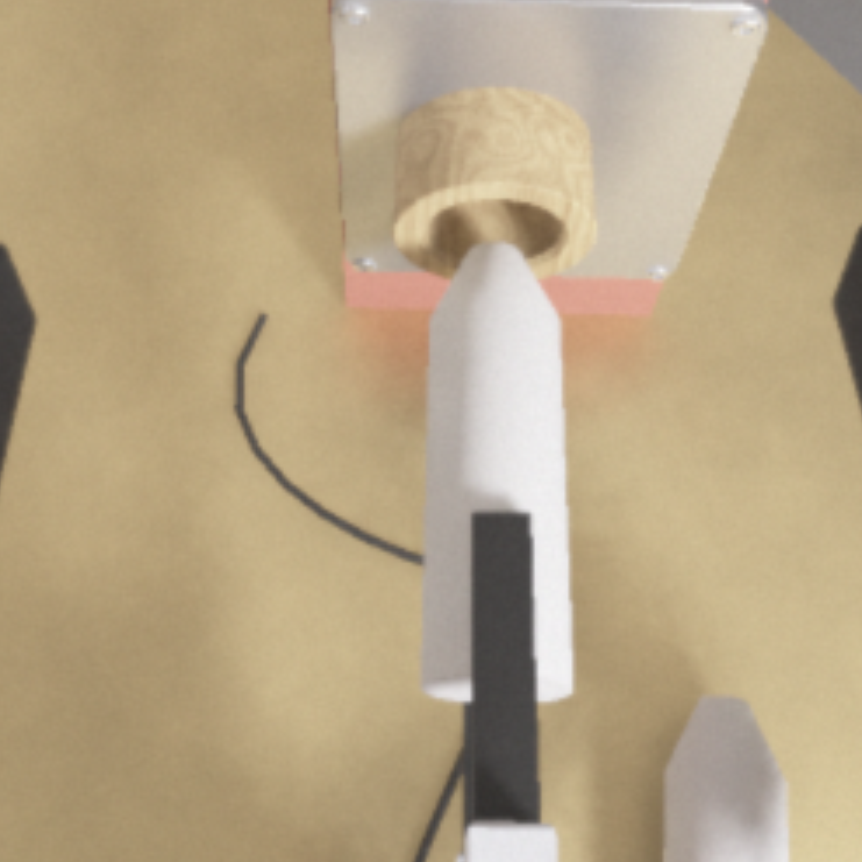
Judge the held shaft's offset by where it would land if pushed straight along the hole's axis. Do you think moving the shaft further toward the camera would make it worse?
No

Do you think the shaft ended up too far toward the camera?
No
